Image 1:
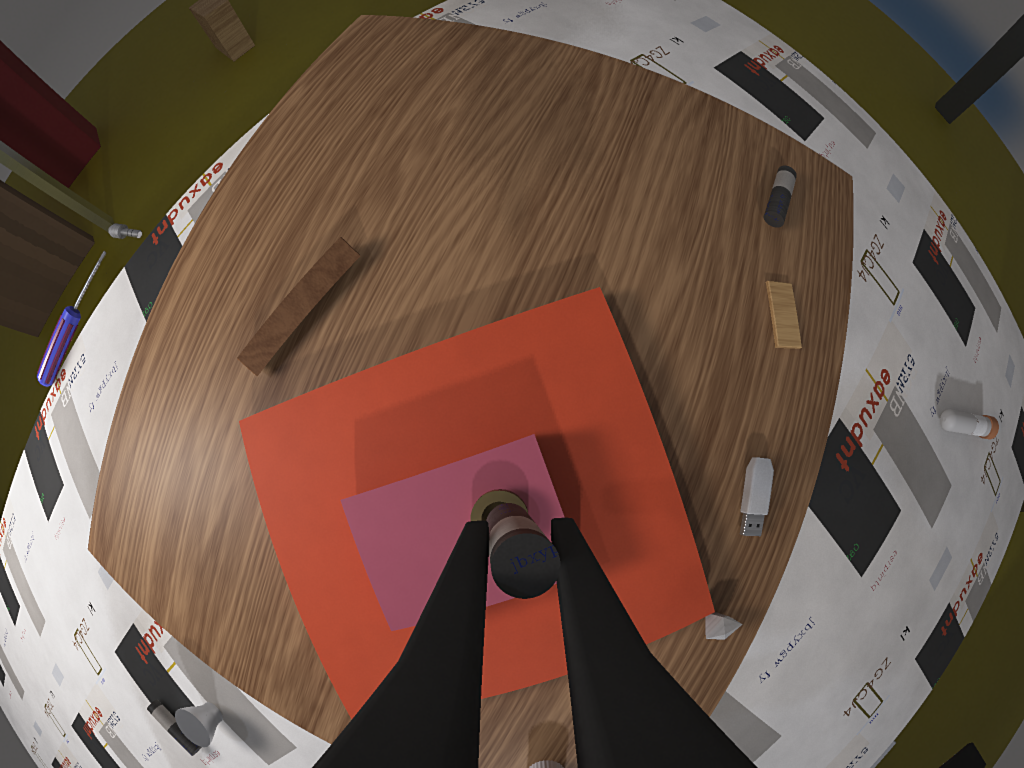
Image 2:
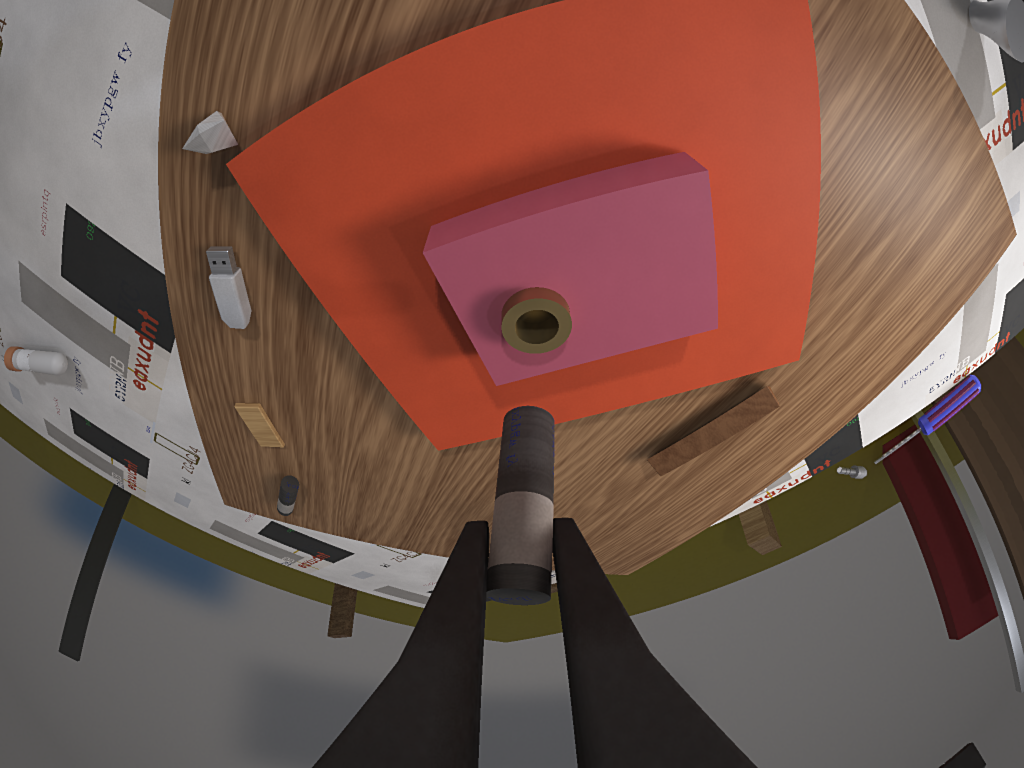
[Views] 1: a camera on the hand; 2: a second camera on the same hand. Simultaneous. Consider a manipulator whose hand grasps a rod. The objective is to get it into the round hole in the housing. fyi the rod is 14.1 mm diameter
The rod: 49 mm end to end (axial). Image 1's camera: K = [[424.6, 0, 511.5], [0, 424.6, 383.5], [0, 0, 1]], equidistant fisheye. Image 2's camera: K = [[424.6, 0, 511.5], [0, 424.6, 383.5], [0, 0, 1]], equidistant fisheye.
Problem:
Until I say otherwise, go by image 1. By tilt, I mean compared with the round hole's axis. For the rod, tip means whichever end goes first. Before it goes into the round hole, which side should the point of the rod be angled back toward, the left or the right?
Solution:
It should be angled back toward the right.

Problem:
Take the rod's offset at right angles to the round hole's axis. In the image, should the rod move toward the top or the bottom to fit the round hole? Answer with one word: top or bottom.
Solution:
bottom

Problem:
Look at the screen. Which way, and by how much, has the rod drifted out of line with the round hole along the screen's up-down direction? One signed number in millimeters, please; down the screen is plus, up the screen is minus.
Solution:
-4.3 mm

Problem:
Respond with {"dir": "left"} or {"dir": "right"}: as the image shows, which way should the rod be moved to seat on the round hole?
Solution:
{"dir": "left"}

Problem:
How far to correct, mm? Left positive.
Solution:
4.3 mm
